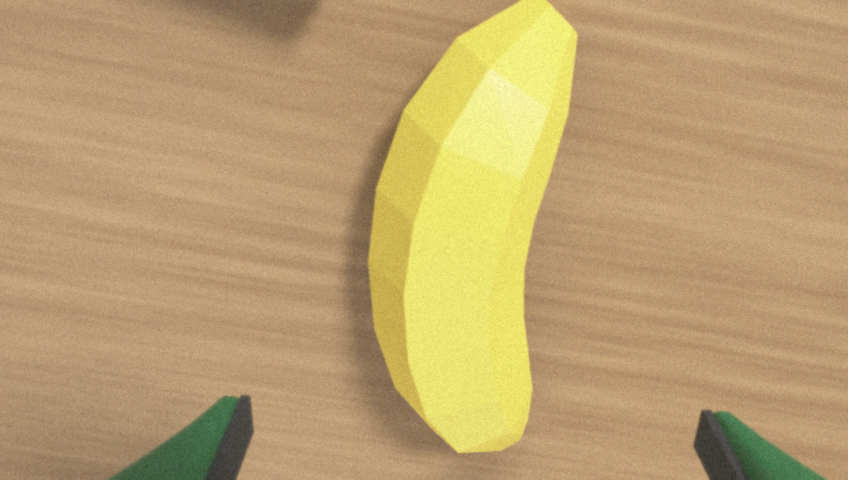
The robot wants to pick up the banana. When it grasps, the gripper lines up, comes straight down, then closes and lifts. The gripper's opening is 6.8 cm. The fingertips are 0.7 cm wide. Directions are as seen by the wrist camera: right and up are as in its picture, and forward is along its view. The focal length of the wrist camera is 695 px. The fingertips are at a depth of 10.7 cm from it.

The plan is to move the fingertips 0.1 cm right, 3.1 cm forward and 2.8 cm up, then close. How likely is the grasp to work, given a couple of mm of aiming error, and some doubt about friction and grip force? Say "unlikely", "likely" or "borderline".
borderline

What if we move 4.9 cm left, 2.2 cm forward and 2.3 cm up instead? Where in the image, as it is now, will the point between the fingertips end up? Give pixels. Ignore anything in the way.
(203, 266)
